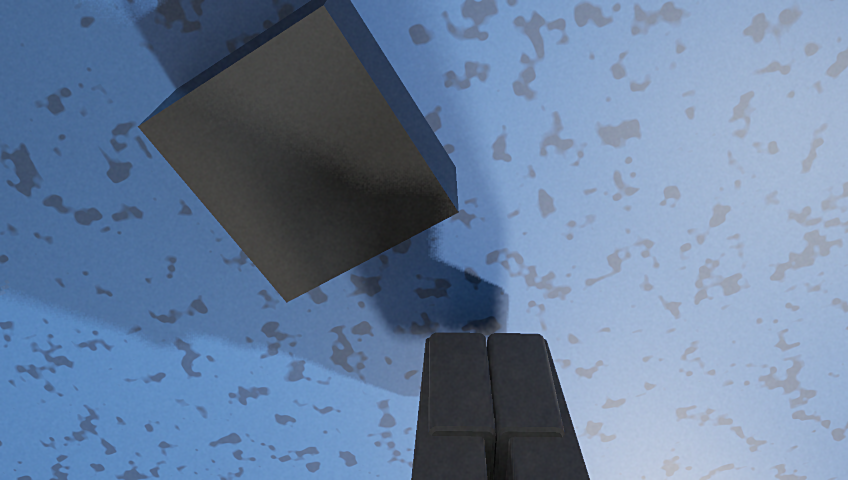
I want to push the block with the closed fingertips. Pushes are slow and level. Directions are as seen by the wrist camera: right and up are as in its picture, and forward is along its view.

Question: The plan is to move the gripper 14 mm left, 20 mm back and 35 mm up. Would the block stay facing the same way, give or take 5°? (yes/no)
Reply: no

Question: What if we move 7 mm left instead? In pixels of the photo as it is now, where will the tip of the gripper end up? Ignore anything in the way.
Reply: (445, 389)
